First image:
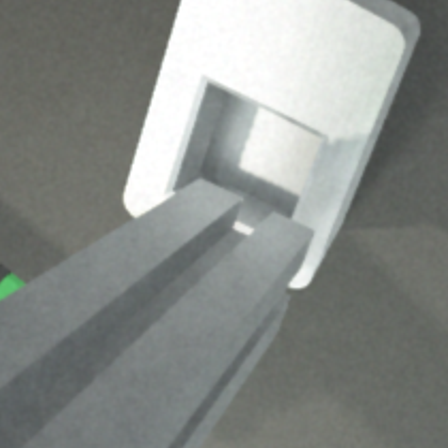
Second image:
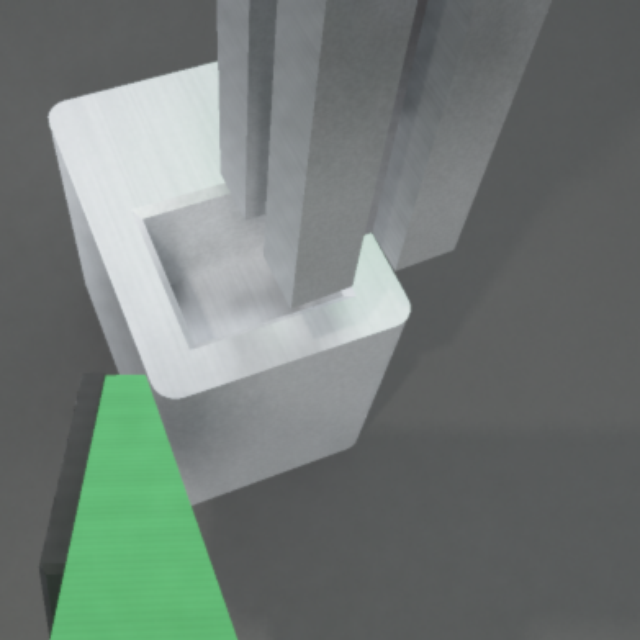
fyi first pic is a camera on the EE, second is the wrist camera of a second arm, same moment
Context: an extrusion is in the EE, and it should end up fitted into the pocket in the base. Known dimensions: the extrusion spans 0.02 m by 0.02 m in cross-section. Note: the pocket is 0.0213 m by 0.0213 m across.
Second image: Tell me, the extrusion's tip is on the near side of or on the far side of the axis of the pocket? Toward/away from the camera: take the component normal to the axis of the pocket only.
Near side
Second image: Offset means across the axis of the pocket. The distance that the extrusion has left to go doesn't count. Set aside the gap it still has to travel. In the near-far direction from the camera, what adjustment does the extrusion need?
Move it farther from the camera.
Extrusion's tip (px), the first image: (240, 258)
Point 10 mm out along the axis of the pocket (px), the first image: (231, 177)
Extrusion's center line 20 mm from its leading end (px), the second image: (357, 76)
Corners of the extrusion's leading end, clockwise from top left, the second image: (220, 173), (373, 123), (453, 249), (290, 308)
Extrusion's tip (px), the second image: (334, 210)
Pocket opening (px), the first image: (245, 166)
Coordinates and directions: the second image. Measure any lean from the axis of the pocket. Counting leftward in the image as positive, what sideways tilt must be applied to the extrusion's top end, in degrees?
-2°
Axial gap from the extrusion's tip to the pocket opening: 18.1 mm
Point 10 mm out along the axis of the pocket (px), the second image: (244, 206)
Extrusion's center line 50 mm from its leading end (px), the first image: (137, 361)
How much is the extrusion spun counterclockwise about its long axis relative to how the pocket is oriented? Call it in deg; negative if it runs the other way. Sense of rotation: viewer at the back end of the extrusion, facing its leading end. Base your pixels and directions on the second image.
1
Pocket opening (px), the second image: (241, 252)
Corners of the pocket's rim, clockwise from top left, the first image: (205, 82), (321, 139), (281, 244), (170, 193)
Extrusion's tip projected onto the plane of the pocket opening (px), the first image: (262, 231)
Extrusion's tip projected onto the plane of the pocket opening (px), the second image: (315, 295)
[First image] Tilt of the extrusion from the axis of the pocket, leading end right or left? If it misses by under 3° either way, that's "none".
none
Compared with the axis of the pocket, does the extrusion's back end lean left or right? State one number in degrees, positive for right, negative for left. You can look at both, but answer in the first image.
-1
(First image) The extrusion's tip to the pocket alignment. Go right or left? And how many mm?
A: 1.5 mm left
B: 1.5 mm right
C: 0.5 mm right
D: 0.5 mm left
A
